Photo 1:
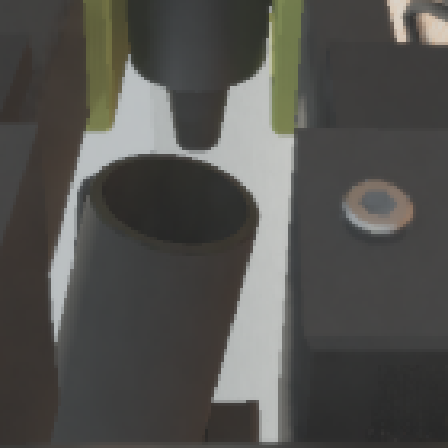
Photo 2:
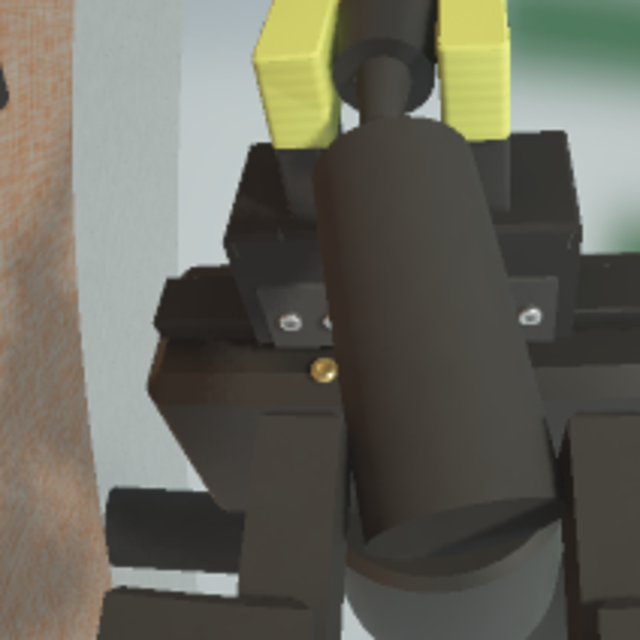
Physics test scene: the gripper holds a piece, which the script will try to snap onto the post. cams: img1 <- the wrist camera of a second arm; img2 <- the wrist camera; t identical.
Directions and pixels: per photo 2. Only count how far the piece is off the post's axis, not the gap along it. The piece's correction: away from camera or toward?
Away from the camera.
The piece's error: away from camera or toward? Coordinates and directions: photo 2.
Toward the camera.
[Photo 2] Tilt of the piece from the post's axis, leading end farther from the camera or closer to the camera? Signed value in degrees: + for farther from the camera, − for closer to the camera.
-4
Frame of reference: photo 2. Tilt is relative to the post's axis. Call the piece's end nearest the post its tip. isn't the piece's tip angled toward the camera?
yes
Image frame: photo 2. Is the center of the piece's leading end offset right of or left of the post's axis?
right
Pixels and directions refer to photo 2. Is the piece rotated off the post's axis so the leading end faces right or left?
left
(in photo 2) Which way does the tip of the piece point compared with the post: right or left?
Left
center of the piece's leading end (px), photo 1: (176, 198)
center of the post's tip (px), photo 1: (197, 139)
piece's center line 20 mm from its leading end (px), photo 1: (140, 347)
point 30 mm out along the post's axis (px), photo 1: (195, 352)
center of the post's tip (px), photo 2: (378, 130)
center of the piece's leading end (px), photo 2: (392, 171)
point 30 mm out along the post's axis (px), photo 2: (361, 326)
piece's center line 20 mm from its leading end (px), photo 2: (422, 316)
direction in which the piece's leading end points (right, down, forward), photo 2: [-0.20, -0.84, 0.51]
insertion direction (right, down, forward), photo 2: [0.01, -0.79, 0.61]
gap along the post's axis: 8.8 mm
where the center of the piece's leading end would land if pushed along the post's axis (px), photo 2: (396, 122)
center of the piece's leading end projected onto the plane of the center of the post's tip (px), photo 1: (176, 132)
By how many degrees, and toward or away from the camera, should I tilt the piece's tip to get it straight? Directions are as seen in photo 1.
6 degrees, toward the camera.
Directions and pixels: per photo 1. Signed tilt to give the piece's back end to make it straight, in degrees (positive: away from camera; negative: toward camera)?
+6°
